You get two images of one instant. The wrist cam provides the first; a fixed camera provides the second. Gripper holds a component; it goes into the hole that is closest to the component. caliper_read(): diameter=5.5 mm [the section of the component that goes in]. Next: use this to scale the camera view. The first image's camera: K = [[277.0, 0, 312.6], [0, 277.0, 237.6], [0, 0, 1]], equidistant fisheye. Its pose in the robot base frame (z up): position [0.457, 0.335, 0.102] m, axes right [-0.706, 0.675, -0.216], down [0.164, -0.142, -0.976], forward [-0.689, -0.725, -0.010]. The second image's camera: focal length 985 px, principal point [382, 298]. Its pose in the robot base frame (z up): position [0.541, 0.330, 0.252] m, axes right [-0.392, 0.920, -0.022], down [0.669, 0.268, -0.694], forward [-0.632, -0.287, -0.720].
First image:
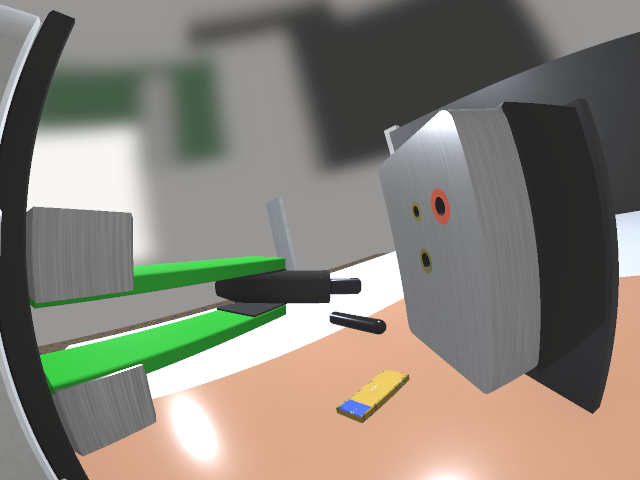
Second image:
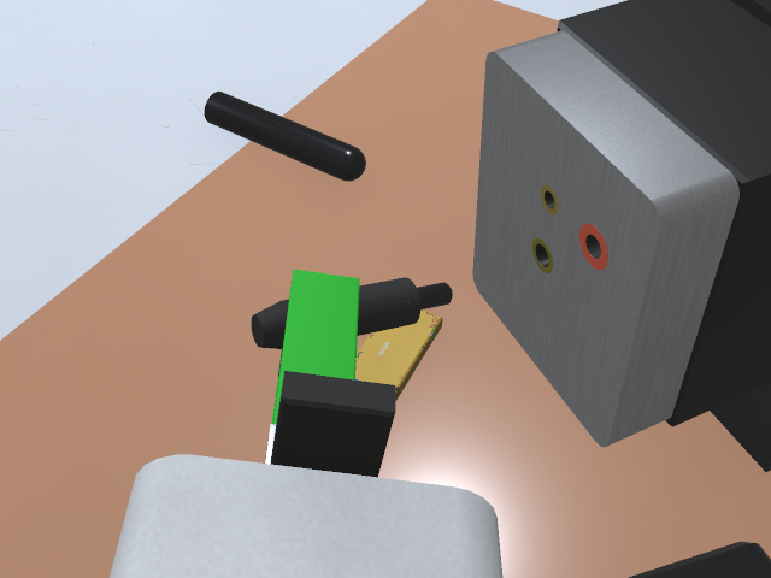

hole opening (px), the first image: [426, 260]
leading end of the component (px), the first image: [360, 285]
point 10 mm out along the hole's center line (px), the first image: [400, 267]
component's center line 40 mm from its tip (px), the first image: [243, 286]
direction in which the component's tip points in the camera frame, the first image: [1.00, 0.00, 0.05]
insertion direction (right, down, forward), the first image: [0.98, -0.22, 0.04]
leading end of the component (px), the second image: [448, 292]
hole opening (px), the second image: [542, 255]
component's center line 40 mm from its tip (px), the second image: [296, 323]
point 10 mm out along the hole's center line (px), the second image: [507, 268]
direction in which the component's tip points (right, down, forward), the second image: [0.88, -0.17, 0.44]
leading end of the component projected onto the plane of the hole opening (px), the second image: [537, 259]
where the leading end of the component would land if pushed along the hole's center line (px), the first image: [425, 268]
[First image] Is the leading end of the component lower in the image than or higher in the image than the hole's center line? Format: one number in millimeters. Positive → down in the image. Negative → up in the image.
3
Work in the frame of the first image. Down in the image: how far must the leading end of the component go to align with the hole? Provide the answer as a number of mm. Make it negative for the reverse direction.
-3
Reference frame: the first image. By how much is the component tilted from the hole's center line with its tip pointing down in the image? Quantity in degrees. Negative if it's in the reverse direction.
12
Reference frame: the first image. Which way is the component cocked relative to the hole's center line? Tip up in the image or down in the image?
down
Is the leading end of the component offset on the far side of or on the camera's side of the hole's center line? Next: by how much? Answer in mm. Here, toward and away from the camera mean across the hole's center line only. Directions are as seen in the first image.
far side, 2 mm
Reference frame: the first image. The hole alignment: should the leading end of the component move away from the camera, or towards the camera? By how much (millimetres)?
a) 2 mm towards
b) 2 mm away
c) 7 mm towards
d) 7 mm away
a
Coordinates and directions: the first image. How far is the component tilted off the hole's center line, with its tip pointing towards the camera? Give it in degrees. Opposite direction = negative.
-3
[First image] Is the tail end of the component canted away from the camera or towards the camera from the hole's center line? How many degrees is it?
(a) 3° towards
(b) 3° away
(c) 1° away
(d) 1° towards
a
